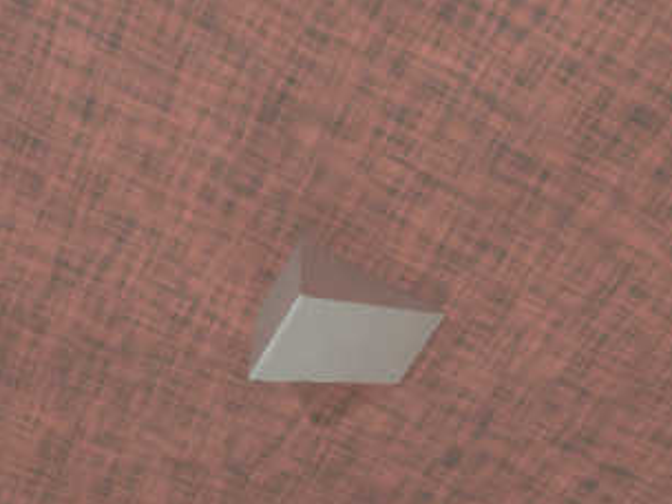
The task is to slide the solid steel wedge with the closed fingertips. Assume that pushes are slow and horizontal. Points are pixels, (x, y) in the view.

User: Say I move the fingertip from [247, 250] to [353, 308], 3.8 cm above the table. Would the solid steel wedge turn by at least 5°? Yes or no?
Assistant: Yes
